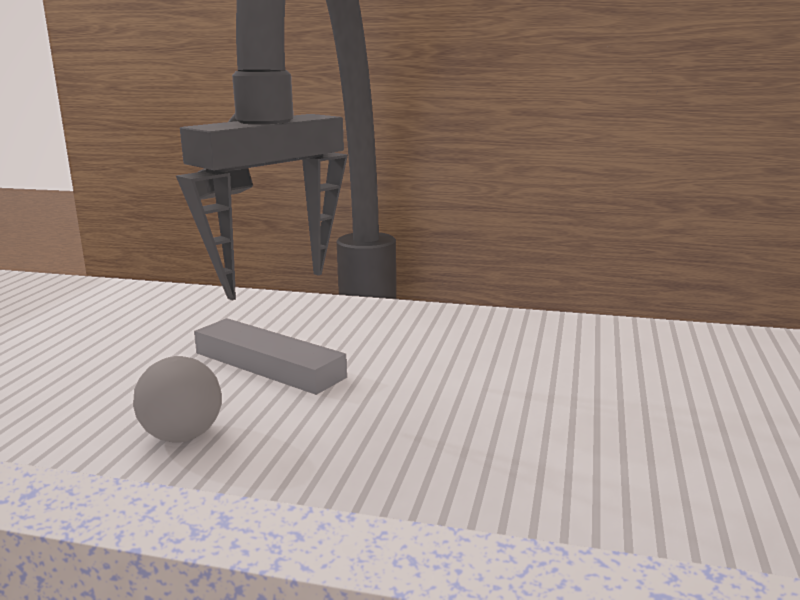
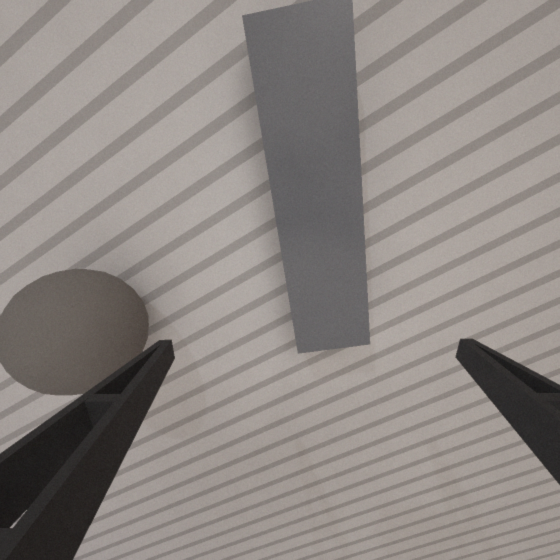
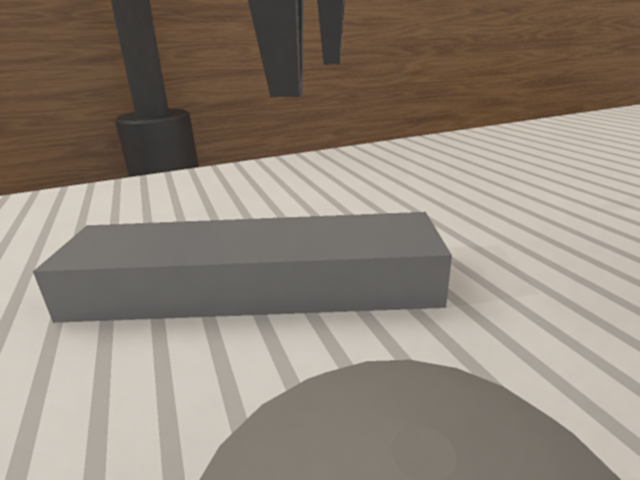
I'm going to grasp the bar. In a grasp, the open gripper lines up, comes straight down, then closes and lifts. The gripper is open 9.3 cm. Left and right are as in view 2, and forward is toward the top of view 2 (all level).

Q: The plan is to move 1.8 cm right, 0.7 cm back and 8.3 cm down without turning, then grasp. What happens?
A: It's held firmly, and lifts cleanly.
